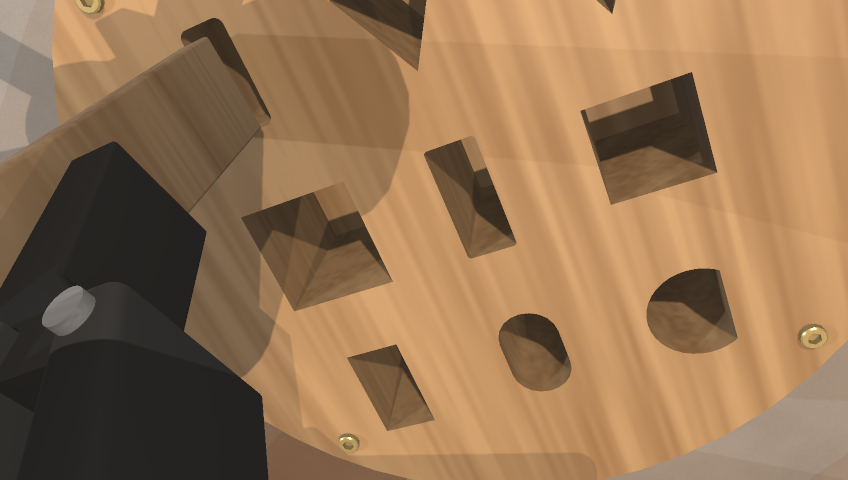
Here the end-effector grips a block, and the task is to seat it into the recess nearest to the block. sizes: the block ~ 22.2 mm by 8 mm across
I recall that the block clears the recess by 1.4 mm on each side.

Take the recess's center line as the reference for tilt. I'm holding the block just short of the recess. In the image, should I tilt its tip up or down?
Down
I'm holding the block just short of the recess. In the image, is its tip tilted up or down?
Up
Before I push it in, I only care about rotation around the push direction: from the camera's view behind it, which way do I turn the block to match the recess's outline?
Clockwise
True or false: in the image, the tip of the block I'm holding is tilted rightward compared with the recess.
False
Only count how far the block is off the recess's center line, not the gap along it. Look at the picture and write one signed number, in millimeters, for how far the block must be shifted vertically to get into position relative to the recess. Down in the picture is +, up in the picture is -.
-2 mm
